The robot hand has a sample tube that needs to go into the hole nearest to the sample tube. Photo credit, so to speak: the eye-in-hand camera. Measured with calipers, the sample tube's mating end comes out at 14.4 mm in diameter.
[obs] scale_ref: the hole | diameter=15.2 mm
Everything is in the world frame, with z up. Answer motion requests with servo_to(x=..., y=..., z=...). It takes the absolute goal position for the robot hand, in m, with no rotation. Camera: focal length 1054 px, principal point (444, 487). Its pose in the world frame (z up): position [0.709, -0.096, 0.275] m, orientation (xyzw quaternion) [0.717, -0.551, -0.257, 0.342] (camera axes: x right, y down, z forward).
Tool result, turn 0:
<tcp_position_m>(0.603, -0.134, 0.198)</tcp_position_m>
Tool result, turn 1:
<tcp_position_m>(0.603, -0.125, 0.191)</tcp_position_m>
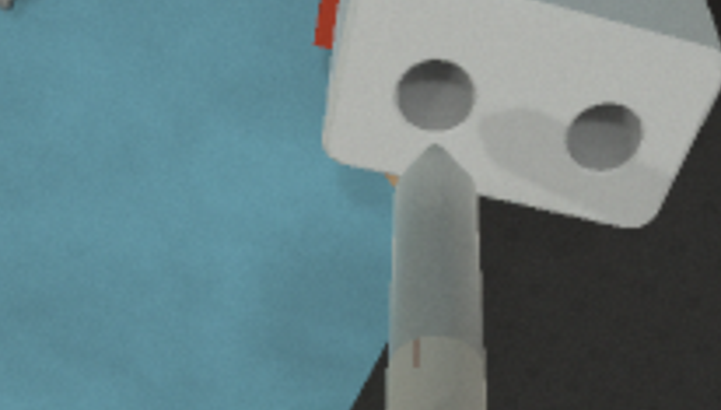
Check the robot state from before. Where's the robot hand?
(0.603, -0.125, 0.191)
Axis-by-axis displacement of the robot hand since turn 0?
(0.000, 0.009, -0.007)
